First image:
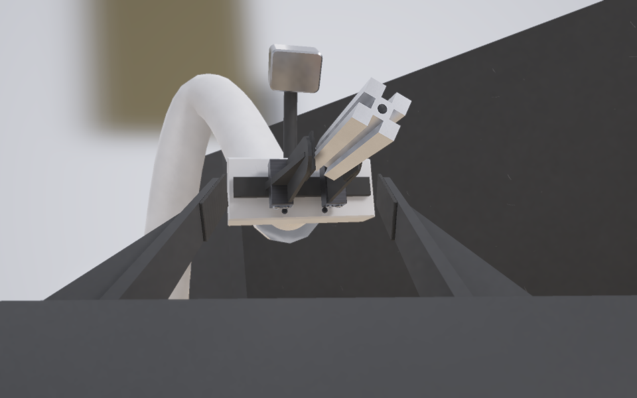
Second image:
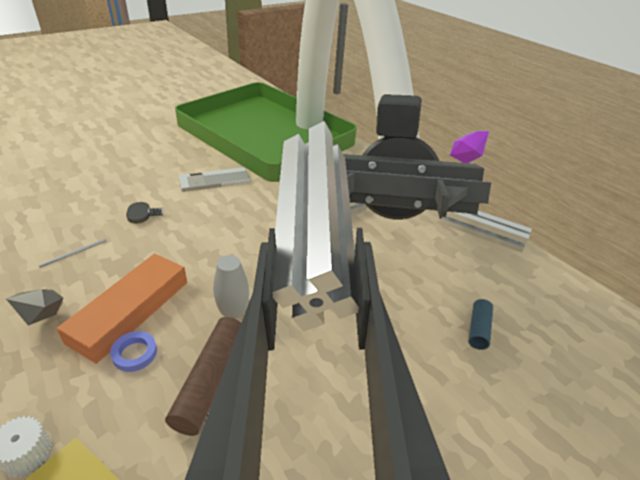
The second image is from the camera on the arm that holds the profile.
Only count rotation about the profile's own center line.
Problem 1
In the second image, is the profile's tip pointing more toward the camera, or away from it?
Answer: away

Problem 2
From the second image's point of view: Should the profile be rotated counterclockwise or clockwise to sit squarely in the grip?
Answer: clockwise

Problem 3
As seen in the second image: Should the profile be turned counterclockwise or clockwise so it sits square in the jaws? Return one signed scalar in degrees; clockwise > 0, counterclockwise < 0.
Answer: +28.3
